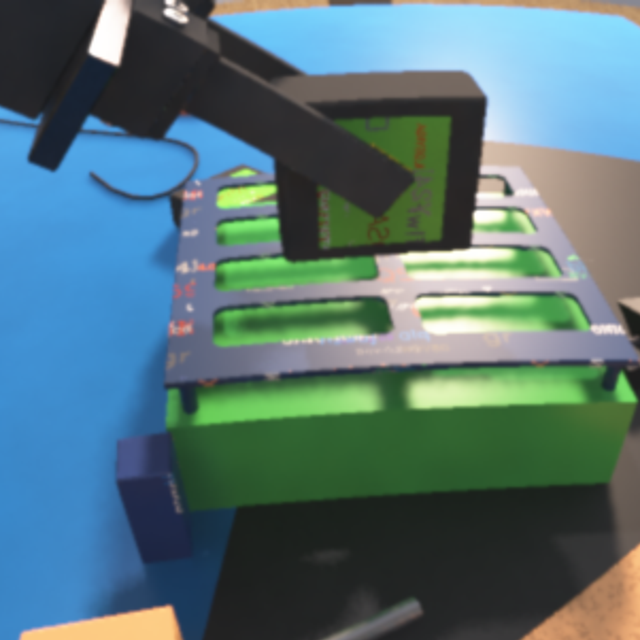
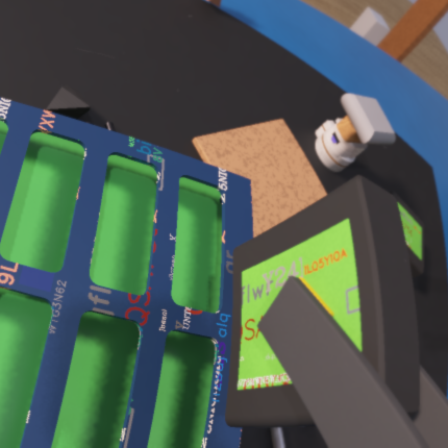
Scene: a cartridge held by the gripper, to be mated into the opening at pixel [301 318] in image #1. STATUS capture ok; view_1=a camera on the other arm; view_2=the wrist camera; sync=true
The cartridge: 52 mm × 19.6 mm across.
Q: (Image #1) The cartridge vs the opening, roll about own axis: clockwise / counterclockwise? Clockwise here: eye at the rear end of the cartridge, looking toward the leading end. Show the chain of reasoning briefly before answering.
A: Across its leading end, its midline runs from (284, 246) to (461, 234)
Matched to the opening, that would run from (284, 244) to (462, 236)
So it's rolled about 2° counterclockwise
Answer: counterclockwise
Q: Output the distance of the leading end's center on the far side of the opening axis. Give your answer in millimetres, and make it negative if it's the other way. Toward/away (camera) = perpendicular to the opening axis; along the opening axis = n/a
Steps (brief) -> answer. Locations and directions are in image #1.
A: Image #1: leading end at (374, 238), opening at (301, 318)
Image #2: leading end at (254, 336), opening at (183, 411)
Let g be the gap along the axis, d the offset away from image #1's camera, and s the offset to the right in image #1
s ≈ 21.5 mm
In image #1 it looks 22.1 mm out along the axis: 0.82 g + 0.57 d - 0.03 s = 22.1
In image #2 it looks 20.2 mm out along the axis: 0.51 g - 0.84 d + 0.18 s = 20.2
Solving: g = 29.0 mm, d = -1.8 mm
Answer: -1.8
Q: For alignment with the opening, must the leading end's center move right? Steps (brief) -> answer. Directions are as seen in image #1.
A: Leading end at (374, 238), opening at (301, 318)
Gap along the axis ≈ 29.1 mm
Pushed straight in, it lands at (373, 321)
Its miss has a component of 71.4 px right
Scale that way ≈ 3.32 px/mm
Offset = 71.4 / 3.32 = 21.5 mm
Answer: no
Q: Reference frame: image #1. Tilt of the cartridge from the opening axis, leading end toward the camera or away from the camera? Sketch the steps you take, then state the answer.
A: Leading end at (374, 238)
30 mm back along its center line: (375, 145)
If it were straight, that would be at (374, 141)
The difference has a component of 3.7 px toward the camera
At about 1.43 px/mm, that's 3.7 / 1.43 = 2.6 mm
Its rear end leans asin(2.6 / 30) = 5° that way, so its leading end points away from the camera
Answer: away
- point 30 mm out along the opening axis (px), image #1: (296, 233)
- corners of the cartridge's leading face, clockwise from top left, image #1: (281, 229), (453, 218), (469, 251), (287, 263)
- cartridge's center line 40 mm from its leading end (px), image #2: (370, 301)
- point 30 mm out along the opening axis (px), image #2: (238, 409)
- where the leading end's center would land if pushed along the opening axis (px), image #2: (201, 351)
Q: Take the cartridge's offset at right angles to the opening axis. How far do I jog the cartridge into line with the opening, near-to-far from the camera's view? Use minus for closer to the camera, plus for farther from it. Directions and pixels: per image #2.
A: -9.1 mm
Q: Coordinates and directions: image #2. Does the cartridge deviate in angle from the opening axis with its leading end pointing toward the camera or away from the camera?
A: toward
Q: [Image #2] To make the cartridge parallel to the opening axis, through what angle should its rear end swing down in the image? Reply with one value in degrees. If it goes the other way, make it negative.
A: -1
